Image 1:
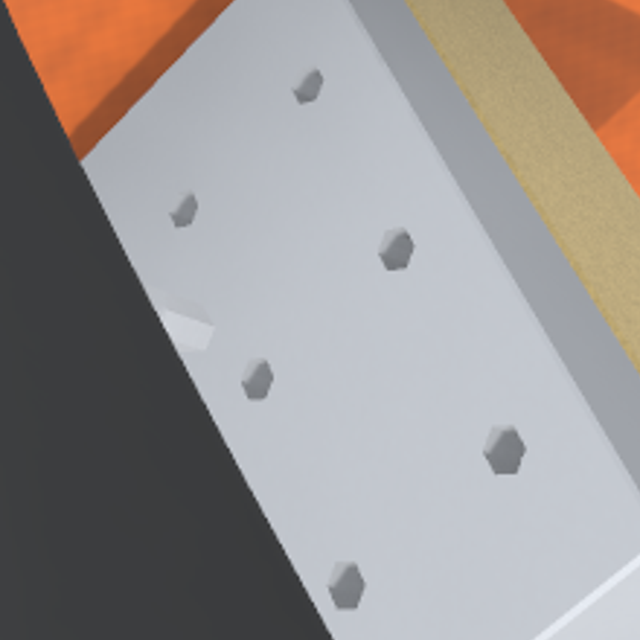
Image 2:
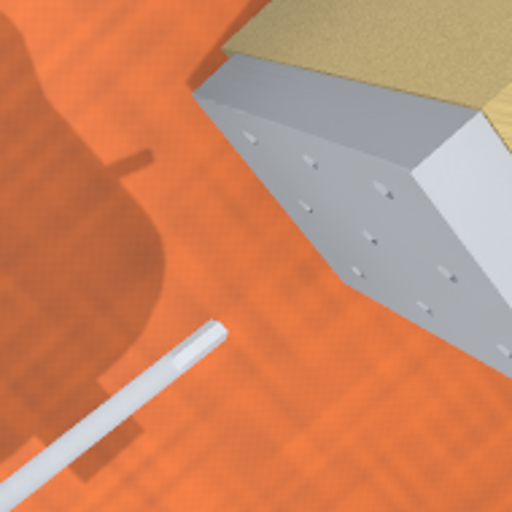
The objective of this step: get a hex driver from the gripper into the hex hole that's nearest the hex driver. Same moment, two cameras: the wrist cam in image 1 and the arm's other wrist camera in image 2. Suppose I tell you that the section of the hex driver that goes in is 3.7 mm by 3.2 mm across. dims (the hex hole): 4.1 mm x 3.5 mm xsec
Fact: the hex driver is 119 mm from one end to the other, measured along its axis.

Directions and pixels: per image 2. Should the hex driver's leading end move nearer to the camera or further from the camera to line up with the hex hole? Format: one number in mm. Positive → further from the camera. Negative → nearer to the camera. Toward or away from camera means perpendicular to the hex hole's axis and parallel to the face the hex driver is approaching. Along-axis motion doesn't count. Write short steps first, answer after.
Image 2: tip at [219, 328], hex hole at [383, 189]
Image 1: tip at [192, 328], hex hole at [504, 449]
Let g be the gap along the axis, d the offset away from image 2's camera, and s the offset downward in image 2
s ≈ -0.5 mm
In image 2 it looks 30.7 mm out along the axis: 0.96 g + 0.27 d = 30.7
In image 1 it looks 22.0 mm out along the axis: 0.62 g + 0.78 d + 0.09 s = 22.0
Solving: g = 30.9 mm, d = 3.7 mm
Final answer: -3.7
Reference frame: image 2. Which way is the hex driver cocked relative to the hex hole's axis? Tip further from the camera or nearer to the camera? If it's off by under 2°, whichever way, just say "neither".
further
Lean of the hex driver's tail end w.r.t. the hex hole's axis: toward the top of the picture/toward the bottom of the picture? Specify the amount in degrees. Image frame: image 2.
up, 3°
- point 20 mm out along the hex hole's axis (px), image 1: [327, 388]
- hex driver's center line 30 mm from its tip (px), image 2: [76, 441]
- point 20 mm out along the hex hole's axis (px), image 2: [278, 281]
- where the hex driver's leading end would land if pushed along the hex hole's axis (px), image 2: [375, 191]
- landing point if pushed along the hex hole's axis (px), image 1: [470, 425]
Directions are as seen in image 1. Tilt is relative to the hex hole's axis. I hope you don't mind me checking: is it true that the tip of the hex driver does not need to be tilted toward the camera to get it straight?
No
